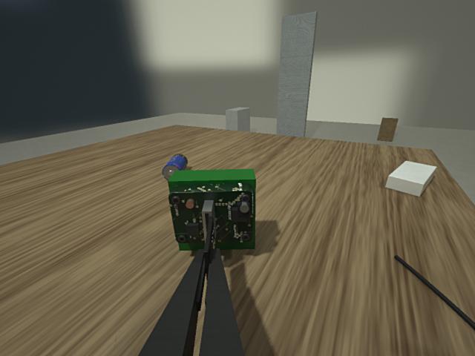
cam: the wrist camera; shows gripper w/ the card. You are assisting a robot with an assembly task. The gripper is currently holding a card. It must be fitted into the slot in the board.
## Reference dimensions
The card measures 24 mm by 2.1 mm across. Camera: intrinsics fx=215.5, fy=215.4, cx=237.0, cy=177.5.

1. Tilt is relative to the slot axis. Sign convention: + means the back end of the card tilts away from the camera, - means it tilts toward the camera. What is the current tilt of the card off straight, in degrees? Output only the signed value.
-2.7

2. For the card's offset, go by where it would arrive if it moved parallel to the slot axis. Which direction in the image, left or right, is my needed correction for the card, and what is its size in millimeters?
Left, 3.0 mm
